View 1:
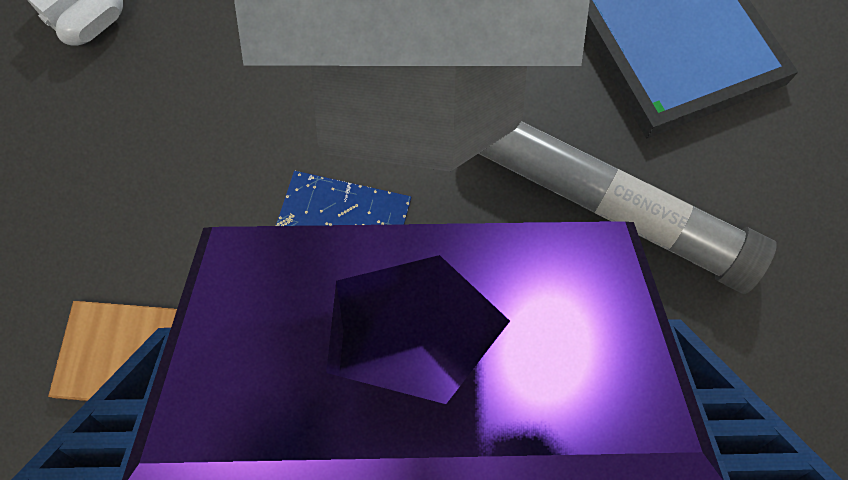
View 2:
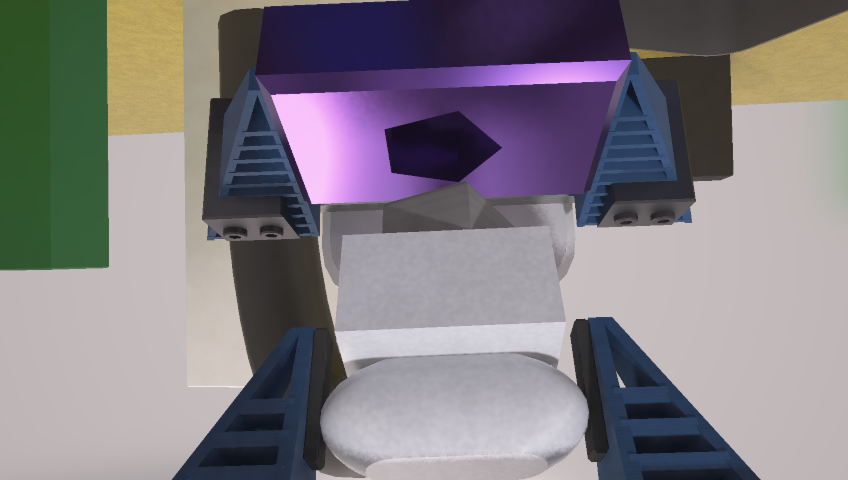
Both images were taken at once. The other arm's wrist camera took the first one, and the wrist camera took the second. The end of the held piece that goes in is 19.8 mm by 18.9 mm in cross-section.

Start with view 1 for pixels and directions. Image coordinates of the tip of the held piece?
(414, 128)

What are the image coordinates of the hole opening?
(411, 322)

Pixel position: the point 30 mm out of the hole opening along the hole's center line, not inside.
(404, 77)

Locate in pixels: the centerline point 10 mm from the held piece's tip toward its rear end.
(413, 22)

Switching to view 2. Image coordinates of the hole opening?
(439, 150)

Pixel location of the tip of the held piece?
(445, 228)

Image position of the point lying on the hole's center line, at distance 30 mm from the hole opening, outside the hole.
(444, 315)

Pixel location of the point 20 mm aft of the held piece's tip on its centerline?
(450, 346)

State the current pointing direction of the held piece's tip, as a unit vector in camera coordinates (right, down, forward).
[-0.02, -0.76, 0.65]

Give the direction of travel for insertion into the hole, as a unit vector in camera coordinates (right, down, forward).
[-0.02, -0.88, 0.47]

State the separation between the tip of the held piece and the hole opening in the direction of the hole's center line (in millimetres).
20

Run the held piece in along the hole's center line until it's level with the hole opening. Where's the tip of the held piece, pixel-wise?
(441, 120)

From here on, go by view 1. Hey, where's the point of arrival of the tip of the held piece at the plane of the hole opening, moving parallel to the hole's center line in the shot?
(416, 268)

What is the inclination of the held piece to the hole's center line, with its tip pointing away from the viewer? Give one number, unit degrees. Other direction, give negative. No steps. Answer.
-12

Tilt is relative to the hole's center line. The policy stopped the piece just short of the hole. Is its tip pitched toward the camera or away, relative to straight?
Its tip is pitched toward the camera.

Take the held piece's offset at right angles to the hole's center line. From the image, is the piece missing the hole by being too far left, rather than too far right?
No

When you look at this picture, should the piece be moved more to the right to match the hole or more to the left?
left

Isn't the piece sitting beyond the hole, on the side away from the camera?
Yes

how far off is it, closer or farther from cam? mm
farther, 8 mm

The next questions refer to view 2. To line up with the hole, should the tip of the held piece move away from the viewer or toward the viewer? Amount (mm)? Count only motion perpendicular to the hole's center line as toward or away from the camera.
8 mm away

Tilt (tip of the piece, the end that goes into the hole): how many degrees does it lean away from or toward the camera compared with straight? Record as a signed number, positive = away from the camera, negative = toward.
12°

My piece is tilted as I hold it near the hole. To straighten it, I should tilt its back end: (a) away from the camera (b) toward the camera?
a
